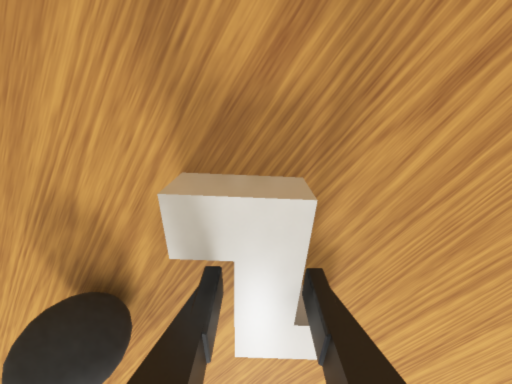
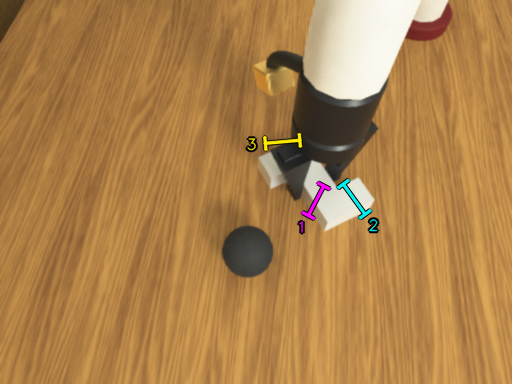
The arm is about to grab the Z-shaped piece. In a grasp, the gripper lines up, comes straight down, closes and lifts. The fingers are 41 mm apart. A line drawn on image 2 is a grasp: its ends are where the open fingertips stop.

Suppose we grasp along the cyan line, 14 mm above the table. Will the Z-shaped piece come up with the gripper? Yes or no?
Yes

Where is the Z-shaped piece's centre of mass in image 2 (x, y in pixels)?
[313, 183]
